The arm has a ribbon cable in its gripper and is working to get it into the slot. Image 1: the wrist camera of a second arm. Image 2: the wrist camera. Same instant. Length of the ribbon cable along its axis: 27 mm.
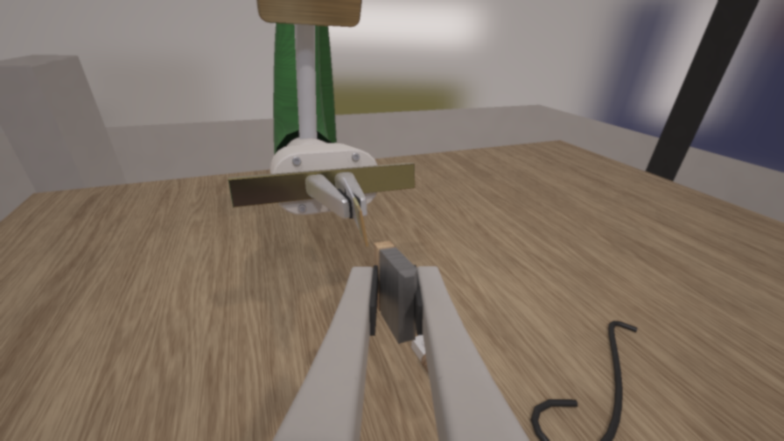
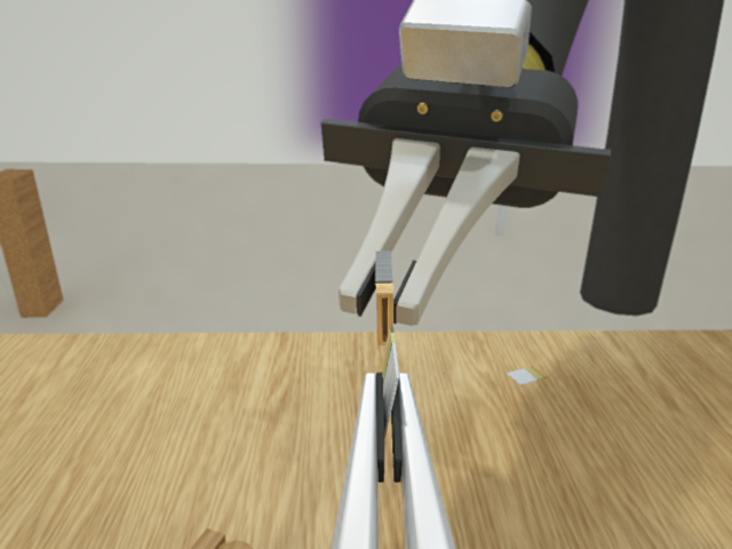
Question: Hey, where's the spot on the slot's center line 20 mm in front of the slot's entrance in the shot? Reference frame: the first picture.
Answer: (365, 251)
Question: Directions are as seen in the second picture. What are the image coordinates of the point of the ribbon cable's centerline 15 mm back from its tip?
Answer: (387, 384)
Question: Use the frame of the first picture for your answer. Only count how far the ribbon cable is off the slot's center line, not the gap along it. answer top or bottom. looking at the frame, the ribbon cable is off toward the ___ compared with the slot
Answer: top
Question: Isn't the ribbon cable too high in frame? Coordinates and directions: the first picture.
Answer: Yes
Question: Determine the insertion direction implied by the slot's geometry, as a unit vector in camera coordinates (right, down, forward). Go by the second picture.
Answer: [0.00, -0.61, 0.79]
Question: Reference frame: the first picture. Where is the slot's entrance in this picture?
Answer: (381, 272)
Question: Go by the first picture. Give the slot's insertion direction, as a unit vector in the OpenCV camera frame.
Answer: [0.34, 0.27, -0.90]
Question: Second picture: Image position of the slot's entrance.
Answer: (385, 321)
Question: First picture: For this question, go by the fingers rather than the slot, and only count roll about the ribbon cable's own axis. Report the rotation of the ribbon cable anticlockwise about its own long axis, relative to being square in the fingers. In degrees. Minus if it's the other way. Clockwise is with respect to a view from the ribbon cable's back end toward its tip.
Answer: -10
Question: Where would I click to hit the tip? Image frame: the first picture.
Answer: (364, 229)
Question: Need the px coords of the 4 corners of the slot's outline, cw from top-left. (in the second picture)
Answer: (382, 298), (387, 298), (388, 342), (382, 342)
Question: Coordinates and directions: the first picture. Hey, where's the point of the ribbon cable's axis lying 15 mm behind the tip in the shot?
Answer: (354, 209)
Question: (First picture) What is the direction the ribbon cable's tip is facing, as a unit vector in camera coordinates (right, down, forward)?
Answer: [0.34, 0.55, -0.76]
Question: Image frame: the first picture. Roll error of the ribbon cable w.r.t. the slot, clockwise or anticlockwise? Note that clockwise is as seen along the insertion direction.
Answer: clockwise
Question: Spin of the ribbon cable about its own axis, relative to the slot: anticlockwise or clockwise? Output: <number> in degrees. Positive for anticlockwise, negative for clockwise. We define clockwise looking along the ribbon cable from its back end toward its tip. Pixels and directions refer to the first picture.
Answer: -12
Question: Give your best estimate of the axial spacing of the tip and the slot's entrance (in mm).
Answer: 23.1
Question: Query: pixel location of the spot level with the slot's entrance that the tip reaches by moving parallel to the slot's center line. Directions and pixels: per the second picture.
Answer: (383, 301)
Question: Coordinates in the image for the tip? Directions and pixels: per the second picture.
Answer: (385, 355)
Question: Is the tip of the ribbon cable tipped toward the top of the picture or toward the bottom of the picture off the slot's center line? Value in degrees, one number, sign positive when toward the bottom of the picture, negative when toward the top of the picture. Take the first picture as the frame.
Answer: 18
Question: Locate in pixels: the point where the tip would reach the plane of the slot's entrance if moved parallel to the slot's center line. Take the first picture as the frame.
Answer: (382, 250)
